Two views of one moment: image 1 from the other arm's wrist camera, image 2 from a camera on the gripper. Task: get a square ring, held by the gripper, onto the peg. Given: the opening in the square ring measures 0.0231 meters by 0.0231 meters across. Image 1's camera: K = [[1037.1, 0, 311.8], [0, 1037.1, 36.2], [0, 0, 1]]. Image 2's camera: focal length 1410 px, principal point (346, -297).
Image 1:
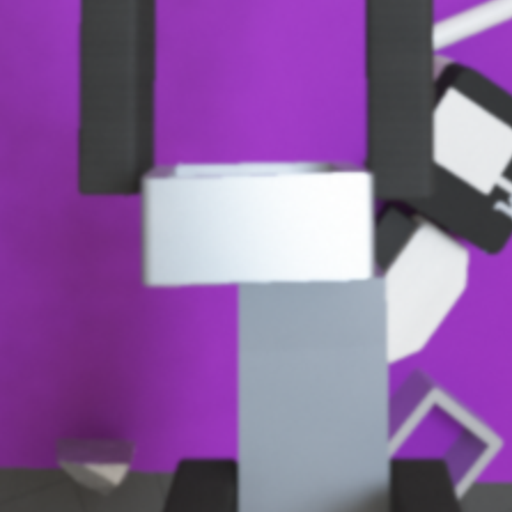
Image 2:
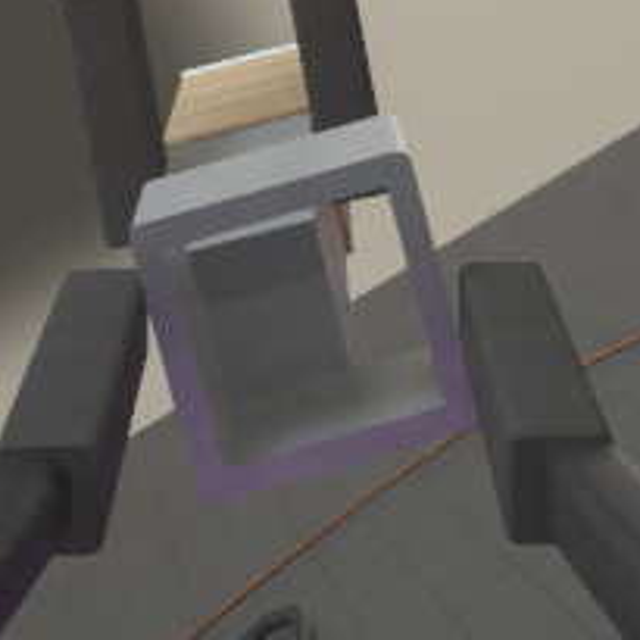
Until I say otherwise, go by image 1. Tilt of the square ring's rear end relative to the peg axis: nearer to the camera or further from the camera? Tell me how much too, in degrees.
0.0°
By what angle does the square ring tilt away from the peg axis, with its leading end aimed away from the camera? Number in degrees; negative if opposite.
0.0
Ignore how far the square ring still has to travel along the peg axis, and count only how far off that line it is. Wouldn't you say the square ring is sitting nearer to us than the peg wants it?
Yes
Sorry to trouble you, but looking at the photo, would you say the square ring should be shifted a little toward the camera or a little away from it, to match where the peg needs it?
away
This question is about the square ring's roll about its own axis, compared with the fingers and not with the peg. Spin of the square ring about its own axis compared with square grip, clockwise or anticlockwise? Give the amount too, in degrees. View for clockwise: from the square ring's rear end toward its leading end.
anticlockwise, 15.0°
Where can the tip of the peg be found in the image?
(309, 266)
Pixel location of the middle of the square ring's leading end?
(256, 265)
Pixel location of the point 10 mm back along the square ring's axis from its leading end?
(255, 192)
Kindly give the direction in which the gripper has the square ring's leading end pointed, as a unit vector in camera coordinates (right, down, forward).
[0.02, 1.00, -0.06]
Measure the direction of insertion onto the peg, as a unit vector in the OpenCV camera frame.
[0.00, 1.00, -0.06]
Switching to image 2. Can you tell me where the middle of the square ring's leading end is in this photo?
(303, 274)
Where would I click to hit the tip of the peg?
(247, 328)
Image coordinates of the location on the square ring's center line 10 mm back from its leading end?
(305, 313)
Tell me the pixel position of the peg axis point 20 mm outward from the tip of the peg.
(239, 421)
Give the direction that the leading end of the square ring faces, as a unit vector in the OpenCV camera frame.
[-0.04, 0.00, 1.00]
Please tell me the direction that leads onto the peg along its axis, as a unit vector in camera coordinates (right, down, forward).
[-0.03, -0.01, 1.00]
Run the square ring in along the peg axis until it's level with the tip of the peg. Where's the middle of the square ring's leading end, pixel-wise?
(303, 270)
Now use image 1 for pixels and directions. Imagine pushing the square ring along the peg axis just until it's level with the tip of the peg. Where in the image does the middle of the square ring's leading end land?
(256, 272)
